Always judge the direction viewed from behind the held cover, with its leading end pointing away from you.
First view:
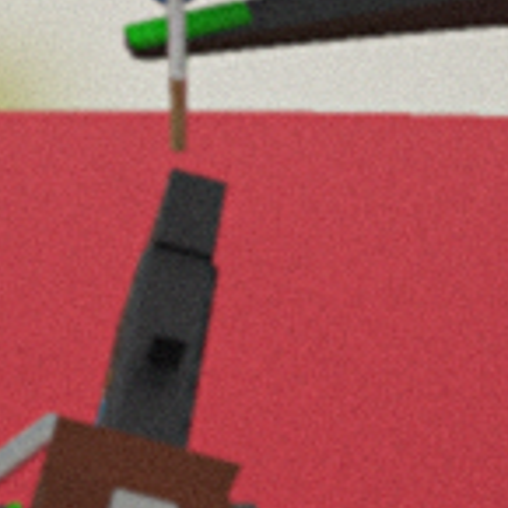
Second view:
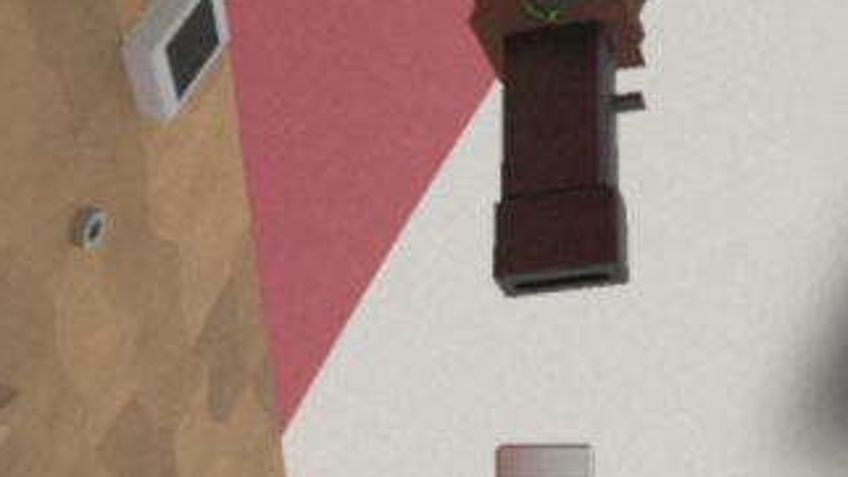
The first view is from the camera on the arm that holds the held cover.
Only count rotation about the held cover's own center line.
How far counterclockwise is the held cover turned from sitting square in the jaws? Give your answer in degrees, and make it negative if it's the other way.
-13.8
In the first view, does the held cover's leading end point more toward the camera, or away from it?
away
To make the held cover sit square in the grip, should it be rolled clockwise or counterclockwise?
counterclockwise
